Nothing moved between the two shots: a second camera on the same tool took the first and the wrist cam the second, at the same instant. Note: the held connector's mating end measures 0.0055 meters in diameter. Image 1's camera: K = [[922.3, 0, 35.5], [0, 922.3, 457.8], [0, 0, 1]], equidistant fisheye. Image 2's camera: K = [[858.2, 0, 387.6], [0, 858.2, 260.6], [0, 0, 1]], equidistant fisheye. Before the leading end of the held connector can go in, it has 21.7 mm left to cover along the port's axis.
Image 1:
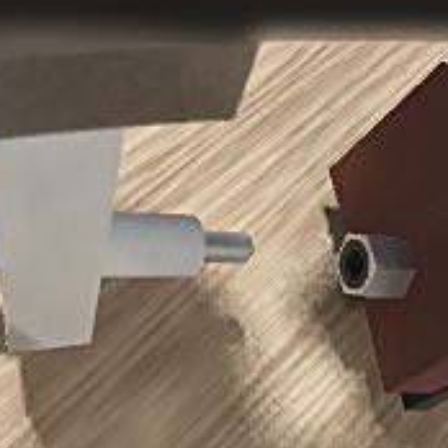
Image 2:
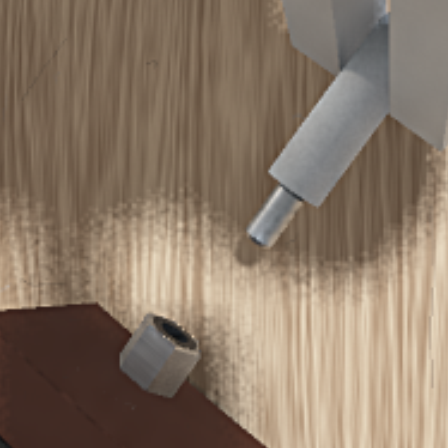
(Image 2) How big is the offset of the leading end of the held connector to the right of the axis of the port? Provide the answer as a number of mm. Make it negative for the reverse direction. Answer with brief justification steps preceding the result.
Tip at [255, 241], port at [174, 333]
Gap along the axis ≈ 21.7 mm
Pushed straight in, it lands at [185, 341]
Its miss has a component of 13.4 px to the right
Scale that way ≈ 5.72 px/mm
Offset = 13.4 / 5.72 = 2.3 mm
Answer: 2.3
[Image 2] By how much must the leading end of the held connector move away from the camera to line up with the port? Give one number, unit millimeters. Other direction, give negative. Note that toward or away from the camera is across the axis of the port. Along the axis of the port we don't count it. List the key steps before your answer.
Image 2: tip at [255, 241], port at [174, 333]
Image 1: tip at [248, 248], port at [353, 264]
Let g be the gap along the axis, d the offset away from image 2's camera, and s the offset to the right in image 2
s ≈ 2.4 mm
In image 2 it looks 20.5 mm out along the axis: 0.95 g + 0.3 d = 20.5
In image 1 it looks -2.0 mm across the axis (down is positive): 0.67 d - 0.74 s = -2.0
Solving: g = 21.7 mm, d = -0.3 mm
Answer: 0.3
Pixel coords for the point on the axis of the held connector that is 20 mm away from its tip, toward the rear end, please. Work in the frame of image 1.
[140, 244]
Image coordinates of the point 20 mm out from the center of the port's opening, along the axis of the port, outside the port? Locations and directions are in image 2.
[239, 241]
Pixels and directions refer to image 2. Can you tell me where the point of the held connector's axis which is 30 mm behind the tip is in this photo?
[360, 97]
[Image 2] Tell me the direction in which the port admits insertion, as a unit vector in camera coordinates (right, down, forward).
[-0.59, 0.80, 0.09]
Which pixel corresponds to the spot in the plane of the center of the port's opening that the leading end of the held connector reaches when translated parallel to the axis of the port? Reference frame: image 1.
[350, 253]
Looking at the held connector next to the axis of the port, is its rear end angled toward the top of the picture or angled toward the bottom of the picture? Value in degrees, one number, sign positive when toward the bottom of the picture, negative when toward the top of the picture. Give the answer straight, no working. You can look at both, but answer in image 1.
0
